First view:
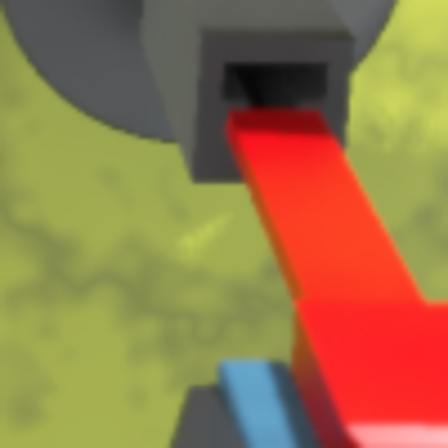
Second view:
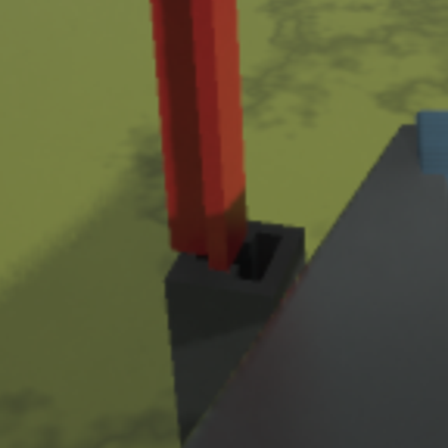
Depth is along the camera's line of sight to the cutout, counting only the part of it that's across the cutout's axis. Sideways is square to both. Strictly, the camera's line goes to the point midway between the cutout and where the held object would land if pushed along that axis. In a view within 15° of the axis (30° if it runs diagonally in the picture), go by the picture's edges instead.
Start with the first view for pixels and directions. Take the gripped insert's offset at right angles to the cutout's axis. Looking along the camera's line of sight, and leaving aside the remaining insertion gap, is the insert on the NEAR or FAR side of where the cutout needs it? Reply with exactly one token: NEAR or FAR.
FAR

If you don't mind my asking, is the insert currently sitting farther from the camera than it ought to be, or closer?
farther

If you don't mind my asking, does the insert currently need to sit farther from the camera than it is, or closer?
closer

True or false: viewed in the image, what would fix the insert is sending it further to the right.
True

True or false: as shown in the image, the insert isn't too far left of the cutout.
False

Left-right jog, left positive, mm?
-1.8 mm
